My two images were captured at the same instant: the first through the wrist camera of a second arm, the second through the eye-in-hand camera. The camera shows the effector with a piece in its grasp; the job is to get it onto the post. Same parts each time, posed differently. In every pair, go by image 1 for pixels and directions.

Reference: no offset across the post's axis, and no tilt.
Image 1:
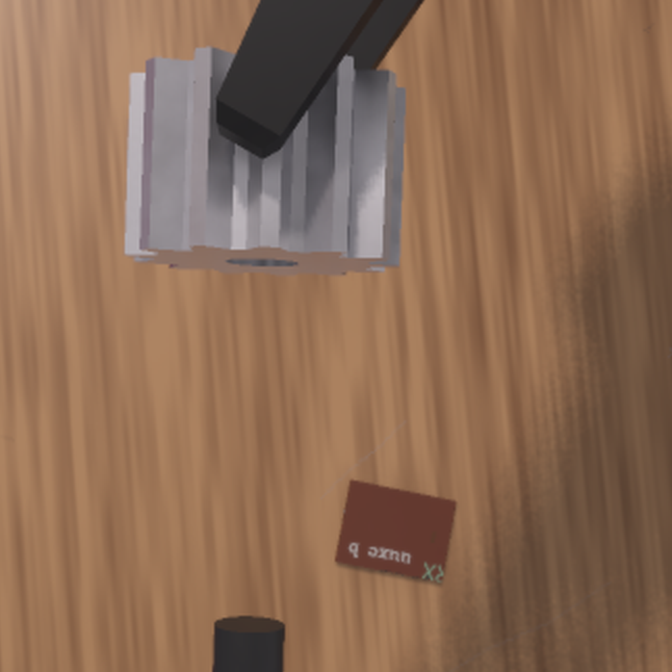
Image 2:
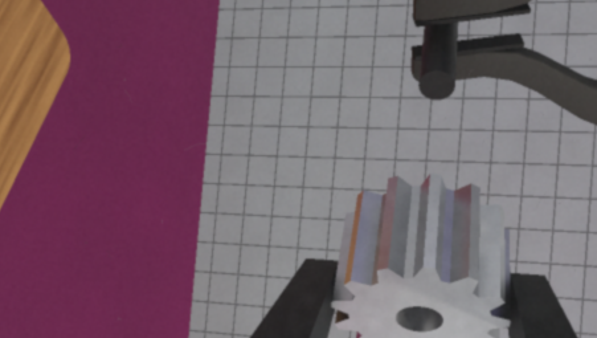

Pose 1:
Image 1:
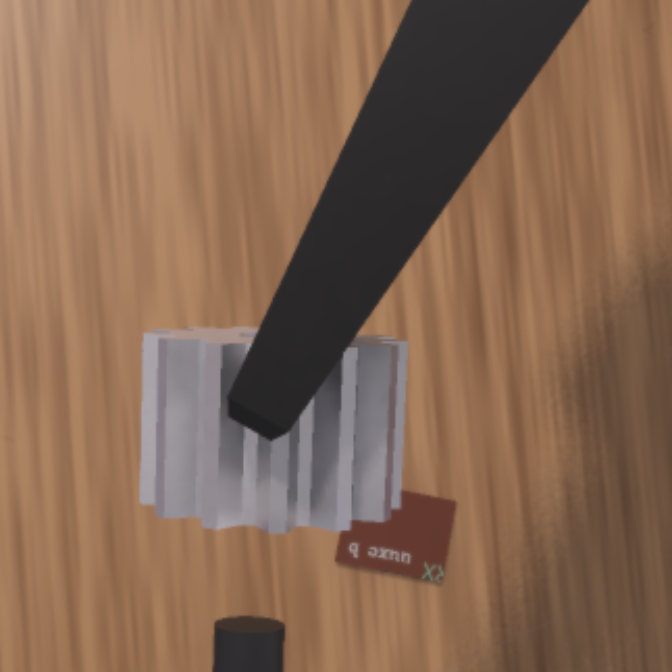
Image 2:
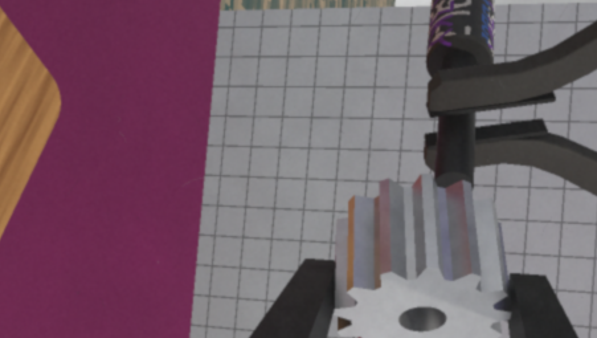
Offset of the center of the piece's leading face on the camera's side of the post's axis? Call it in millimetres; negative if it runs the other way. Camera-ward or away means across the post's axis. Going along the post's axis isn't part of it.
-6.3

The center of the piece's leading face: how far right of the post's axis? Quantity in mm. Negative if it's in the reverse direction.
1.9

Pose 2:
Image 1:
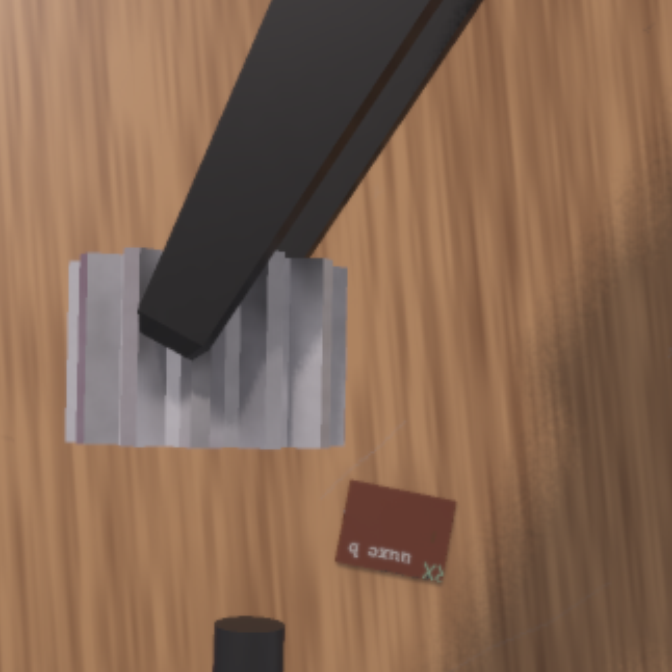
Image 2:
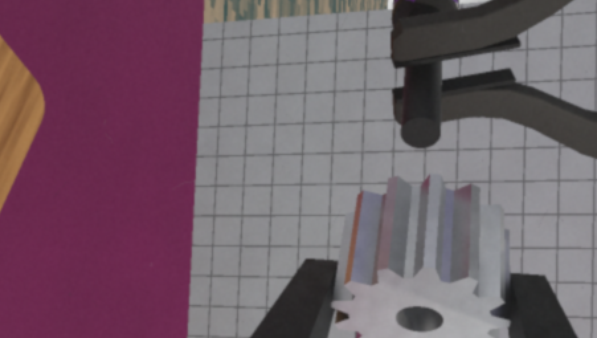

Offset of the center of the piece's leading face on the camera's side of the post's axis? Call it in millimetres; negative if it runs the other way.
1.4

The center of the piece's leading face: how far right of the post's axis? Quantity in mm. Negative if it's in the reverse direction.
-5.5

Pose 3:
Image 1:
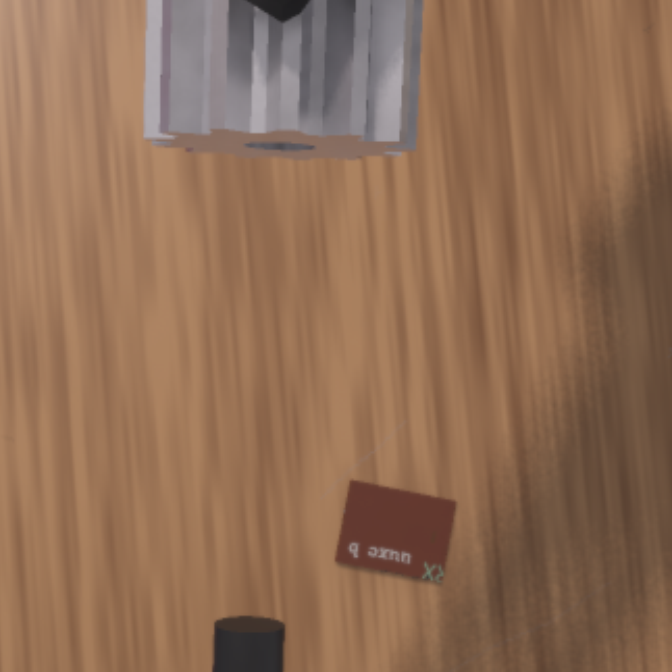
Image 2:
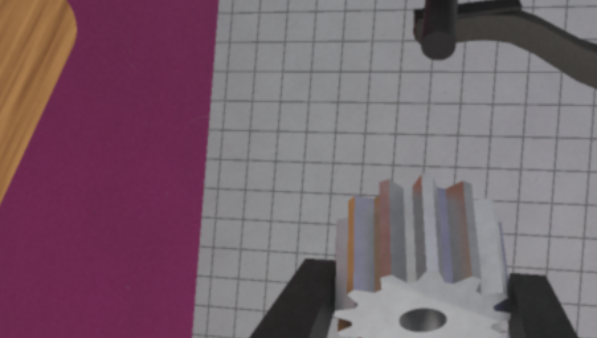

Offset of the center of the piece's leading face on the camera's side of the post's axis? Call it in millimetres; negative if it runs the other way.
-1.3

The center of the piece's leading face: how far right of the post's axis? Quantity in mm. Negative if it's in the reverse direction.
1.5
